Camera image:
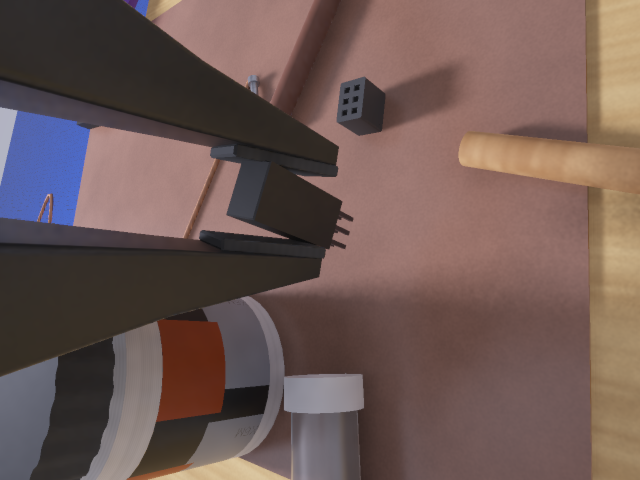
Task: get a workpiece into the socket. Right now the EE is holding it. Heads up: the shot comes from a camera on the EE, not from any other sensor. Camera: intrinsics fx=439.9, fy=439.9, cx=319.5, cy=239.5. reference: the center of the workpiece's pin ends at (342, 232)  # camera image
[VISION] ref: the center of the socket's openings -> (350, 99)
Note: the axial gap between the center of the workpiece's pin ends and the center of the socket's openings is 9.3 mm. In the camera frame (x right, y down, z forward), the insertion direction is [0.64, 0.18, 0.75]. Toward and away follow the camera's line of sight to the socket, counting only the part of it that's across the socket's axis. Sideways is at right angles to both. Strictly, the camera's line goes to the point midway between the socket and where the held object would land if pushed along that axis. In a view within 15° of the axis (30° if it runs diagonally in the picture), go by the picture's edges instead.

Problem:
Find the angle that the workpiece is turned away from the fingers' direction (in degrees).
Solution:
22°
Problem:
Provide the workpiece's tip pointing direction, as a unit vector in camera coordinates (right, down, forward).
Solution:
[0.57, 0.23, 0.79]
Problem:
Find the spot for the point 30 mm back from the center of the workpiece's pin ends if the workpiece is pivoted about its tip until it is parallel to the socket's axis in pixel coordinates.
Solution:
(251, 203)
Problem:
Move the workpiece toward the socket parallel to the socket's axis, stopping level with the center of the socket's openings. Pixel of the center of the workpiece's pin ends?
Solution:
(363, 238)
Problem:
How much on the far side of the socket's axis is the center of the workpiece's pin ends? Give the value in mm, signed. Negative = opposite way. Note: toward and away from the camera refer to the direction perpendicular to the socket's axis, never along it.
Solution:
-27.6
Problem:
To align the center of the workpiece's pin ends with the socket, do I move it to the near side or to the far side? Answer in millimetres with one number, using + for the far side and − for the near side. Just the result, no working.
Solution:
+27.6
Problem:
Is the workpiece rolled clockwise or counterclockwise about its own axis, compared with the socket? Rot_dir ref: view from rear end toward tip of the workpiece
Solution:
Clockwise
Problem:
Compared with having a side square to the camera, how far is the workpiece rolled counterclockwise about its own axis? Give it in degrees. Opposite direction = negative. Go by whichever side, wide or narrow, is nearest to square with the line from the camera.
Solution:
+12
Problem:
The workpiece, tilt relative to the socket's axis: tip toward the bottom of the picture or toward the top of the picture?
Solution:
Down
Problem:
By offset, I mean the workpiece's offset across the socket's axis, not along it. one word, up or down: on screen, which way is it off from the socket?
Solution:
down
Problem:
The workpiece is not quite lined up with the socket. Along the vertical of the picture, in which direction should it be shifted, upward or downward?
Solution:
Upward
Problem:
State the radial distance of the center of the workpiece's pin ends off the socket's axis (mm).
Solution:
42.2 mm
